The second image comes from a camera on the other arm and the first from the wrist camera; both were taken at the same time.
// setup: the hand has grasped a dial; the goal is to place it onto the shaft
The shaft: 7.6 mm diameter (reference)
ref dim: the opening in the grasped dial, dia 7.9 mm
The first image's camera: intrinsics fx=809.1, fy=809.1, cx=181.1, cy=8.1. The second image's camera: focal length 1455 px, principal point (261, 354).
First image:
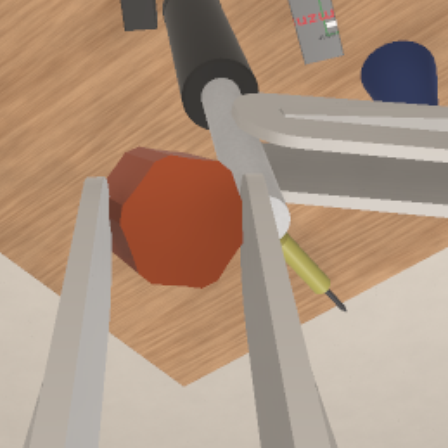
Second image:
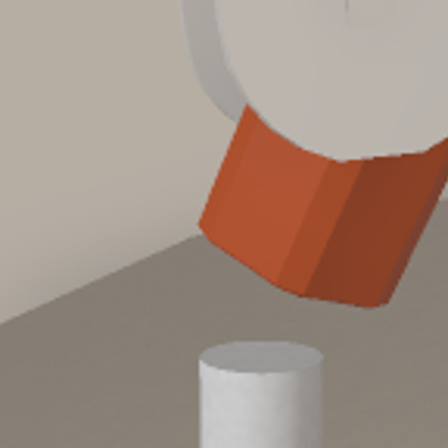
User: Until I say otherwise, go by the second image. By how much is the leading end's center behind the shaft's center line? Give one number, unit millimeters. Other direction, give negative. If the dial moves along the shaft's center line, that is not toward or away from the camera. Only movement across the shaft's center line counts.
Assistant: 16.0

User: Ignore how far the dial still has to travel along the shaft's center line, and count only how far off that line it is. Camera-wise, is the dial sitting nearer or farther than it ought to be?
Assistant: farther

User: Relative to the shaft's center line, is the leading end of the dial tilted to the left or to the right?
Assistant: Left

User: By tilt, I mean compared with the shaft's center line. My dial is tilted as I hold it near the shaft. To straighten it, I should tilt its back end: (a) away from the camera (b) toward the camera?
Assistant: a

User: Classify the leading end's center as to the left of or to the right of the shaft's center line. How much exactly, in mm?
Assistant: Right, 2.2 mm

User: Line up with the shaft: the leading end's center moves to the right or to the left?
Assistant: Left
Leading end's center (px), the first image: (152, 204)
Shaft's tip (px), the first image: (263, 220)
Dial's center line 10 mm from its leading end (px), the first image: (175, 216)
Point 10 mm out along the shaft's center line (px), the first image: (276, 261)
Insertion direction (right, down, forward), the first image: [-0.08, -0.27, 0.96]
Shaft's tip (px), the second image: (261, 356)
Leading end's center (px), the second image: (294, 252)
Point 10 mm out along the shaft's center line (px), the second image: (261, 195)
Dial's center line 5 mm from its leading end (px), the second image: (322, 191)
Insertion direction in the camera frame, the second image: [0.00, 0.96, 0.26]
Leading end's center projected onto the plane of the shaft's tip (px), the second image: (294, 297)
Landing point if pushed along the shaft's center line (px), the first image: (151, 192)

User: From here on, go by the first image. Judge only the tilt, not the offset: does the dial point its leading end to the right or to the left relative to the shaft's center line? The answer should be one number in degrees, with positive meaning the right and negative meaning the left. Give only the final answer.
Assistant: -18

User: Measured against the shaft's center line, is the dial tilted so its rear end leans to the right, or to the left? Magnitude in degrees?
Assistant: Right, 18°
